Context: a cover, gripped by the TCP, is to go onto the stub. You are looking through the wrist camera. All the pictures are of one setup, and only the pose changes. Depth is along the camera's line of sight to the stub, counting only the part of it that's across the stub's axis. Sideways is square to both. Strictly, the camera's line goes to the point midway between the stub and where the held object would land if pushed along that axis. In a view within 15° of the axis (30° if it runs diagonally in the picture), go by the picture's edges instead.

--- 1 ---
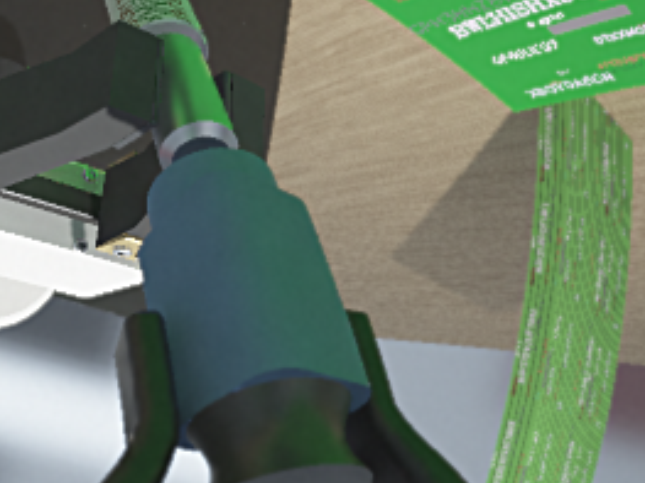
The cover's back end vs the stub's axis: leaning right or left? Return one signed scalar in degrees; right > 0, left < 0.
0
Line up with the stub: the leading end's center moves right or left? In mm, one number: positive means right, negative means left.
0.2
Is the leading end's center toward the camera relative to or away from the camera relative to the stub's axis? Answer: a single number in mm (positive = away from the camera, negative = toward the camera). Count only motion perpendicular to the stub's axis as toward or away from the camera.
0.4
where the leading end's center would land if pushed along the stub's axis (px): (200, 161)

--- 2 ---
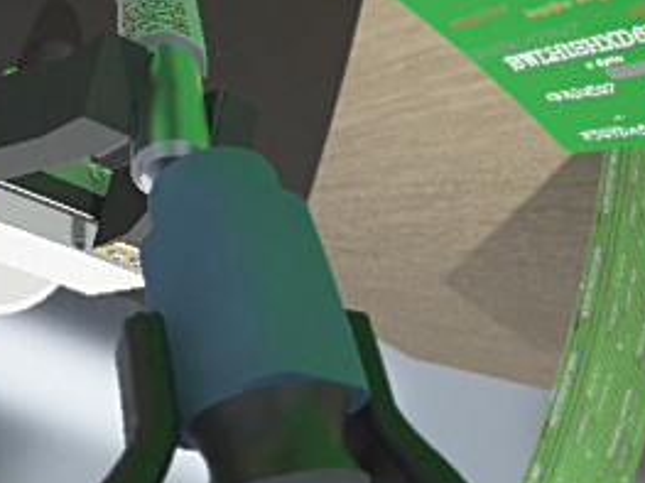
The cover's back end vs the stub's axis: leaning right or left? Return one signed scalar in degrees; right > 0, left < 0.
7
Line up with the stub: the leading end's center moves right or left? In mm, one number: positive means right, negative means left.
-7.2
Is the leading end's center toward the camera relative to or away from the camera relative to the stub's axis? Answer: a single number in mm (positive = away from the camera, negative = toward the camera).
-0.5
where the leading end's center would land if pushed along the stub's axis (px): (210, 173)

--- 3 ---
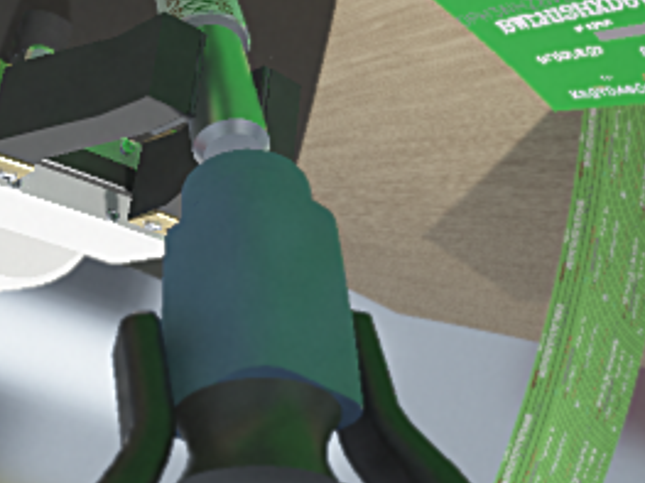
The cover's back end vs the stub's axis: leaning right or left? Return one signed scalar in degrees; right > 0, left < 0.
-4
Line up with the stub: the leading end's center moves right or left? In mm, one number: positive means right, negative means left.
-0.9
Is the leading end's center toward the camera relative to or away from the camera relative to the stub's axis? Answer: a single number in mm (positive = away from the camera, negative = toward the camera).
-2.4
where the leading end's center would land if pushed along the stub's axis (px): (235, 145)

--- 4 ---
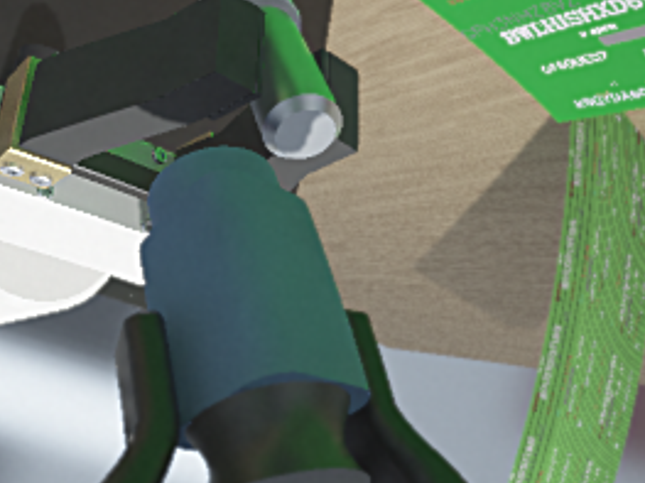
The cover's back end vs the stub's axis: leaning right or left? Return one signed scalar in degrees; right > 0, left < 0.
2
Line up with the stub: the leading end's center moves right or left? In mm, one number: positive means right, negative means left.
19.9
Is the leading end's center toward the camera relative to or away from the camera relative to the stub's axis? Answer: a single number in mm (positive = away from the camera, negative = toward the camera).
1.1
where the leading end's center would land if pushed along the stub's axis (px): (206, 168)

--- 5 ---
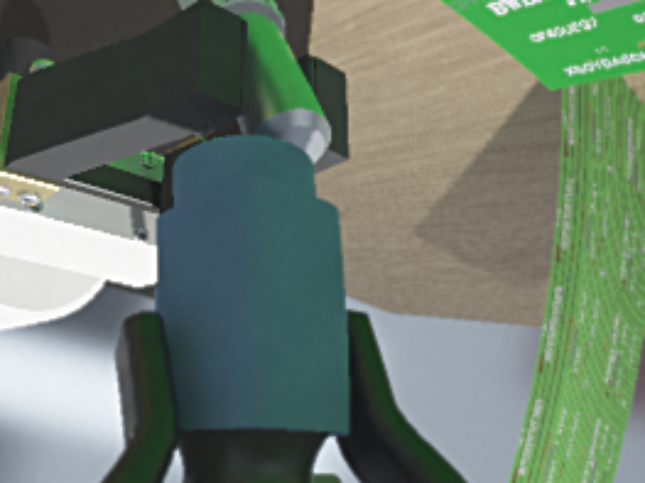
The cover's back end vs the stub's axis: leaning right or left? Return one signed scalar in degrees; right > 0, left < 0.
-14
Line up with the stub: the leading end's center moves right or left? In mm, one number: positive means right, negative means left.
9.7
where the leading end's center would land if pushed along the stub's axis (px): (236, 149)

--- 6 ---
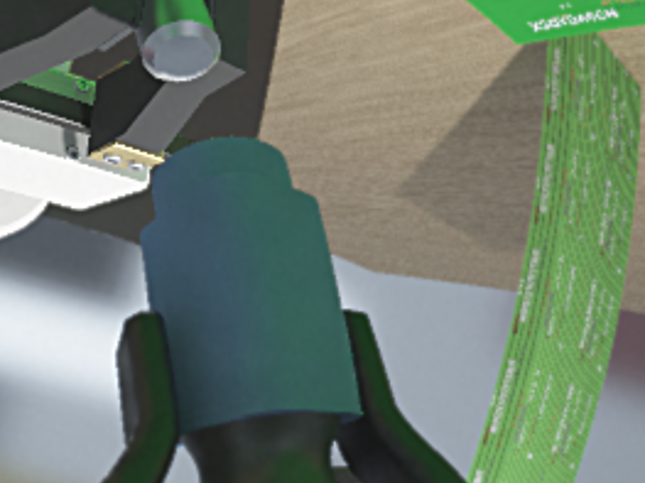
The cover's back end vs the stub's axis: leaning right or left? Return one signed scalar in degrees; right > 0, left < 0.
-3
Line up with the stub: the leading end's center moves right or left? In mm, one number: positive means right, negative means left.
-0.4
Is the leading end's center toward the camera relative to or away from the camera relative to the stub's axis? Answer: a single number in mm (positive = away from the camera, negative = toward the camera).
4.3
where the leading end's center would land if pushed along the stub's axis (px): (190, 73)

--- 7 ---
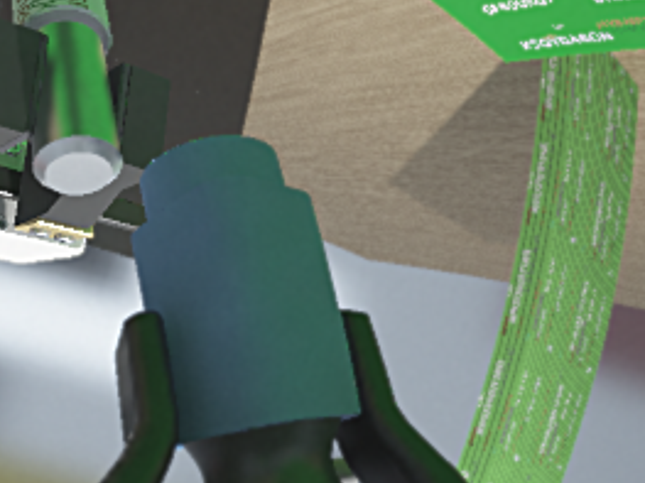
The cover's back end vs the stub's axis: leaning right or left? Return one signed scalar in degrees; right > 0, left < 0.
2
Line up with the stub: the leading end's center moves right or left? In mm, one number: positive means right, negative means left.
-22.3
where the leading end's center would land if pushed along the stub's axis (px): (205, 157)

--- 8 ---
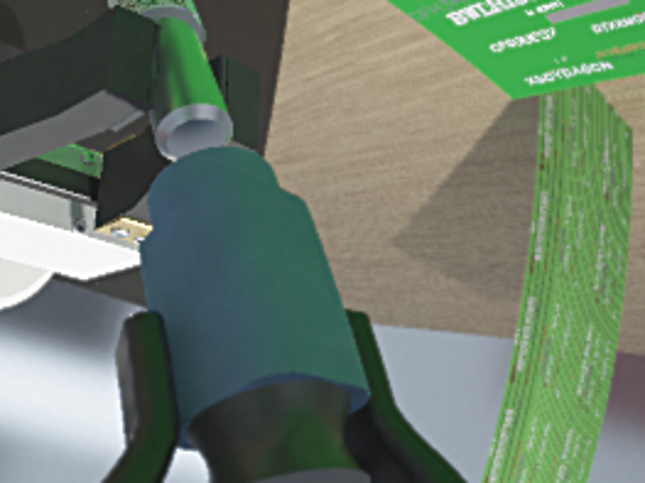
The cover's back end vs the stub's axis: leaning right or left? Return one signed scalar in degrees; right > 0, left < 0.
0
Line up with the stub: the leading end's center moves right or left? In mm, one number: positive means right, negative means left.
0.0
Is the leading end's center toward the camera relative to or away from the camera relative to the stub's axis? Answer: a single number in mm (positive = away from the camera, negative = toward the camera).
0.0
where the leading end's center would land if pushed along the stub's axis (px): (196, 141)
